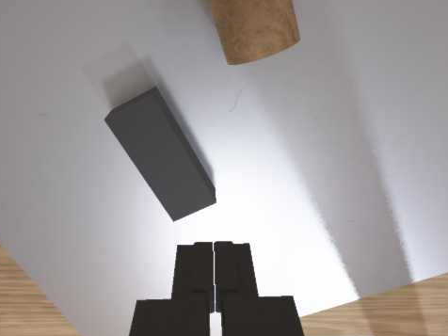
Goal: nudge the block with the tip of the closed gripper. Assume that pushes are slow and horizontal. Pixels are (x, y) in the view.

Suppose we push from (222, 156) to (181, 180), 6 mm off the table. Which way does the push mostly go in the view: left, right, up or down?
left

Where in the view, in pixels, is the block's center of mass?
(165, 157)

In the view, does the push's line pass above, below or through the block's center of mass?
Below it

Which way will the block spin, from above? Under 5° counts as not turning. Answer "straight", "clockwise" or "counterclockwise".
clockwise
